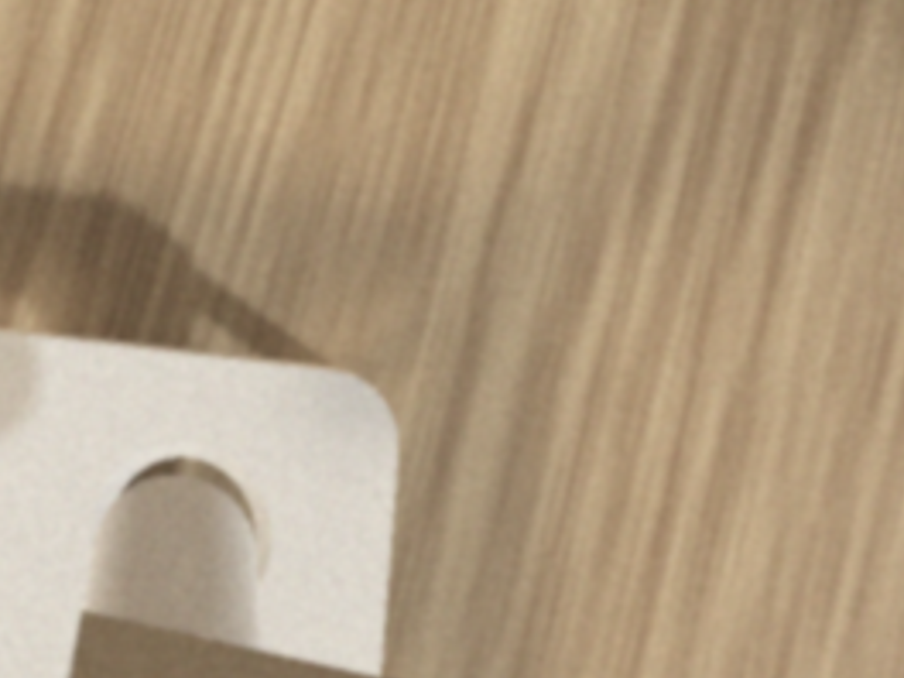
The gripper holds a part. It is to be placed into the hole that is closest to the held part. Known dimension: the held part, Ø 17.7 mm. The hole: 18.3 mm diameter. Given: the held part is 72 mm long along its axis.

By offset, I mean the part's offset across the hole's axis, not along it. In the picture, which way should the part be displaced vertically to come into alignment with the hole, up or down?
Down
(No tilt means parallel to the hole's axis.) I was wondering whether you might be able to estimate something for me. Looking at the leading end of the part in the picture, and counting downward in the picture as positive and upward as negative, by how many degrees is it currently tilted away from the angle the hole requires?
-12°
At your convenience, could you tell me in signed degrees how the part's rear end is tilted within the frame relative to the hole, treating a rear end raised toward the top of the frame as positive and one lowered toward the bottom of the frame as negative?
-12°
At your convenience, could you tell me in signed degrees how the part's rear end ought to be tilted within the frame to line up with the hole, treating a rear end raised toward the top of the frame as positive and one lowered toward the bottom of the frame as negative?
+12°
